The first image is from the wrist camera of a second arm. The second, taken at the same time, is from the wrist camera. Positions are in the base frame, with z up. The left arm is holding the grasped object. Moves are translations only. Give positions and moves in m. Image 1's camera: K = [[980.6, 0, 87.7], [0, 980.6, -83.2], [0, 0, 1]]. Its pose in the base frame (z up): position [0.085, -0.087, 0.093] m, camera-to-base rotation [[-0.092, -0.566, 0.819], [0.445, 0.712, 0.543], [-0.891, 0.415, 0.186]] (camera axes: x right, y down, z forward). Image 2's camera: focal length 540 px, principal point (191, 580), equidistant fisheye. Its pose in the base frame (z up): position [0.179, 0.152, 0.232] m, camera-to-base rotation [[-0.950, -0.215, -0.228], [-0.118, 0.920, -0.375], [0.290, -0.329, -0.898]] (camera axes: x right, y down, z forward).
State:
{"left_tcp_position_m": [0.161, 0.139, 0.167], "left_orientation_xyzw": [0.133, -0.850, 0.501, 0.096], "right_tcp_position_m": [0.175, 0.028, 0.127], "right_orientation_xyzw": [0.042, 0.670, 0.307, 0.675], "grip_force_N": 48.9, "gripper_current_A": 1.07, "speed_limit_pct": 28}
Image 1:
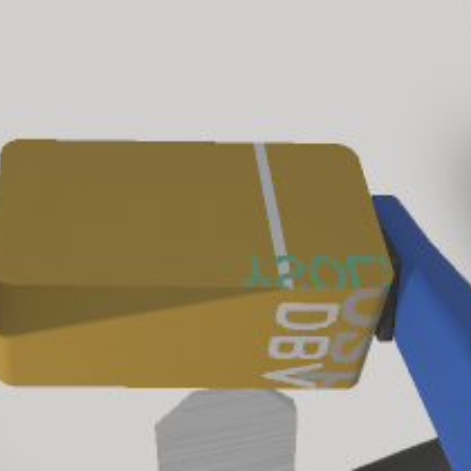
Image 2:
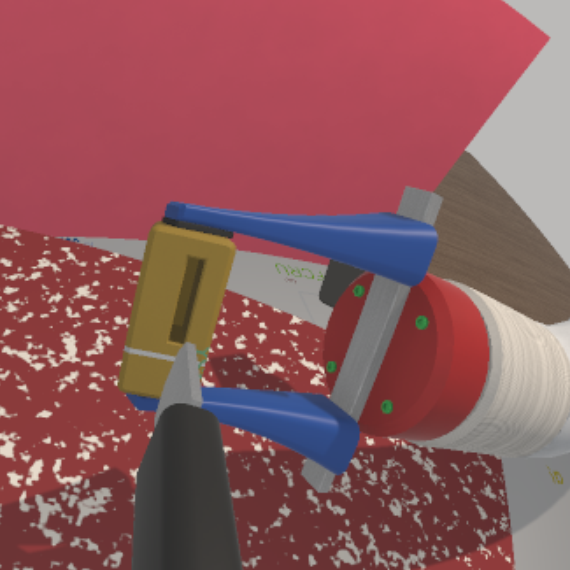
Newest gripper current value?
1.07 A
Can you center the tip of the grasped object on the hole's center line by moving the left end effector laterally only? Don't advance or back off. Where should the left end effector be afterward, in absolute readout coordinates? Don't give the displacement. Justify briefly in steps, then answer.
Now at [0.161, 0.139, 0.167]
Move by [0.001, -0.007, 0.013]
x: 0.161 + 0.001 = 0.162
y: 0.139 - 0.007 = 0.132
z: 0.167 + 0.013 = 0.180
So: [0.162, 0.132, 0.180]
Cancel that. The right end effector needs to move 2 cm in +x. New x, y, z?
[0.195, 0.028, 0.127]
